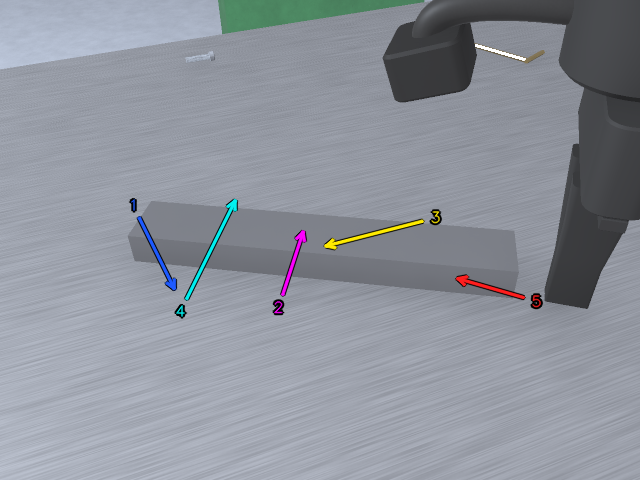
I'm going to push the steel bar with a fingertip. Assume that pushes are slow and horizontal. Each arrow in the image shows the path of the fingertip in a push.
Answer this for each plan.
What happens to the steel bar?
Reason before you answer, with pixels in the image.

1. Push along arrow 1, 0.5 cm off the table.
Center of mass: (319, 246)
Path: (139, 217) to (174, 288)
Looking along the push, its line passes 8.8 cm right of the center of mass.
Pushing on the right turns it counterclockwise.
Answer: It slides, and turns counterclockwise by about 25° (seen from above).
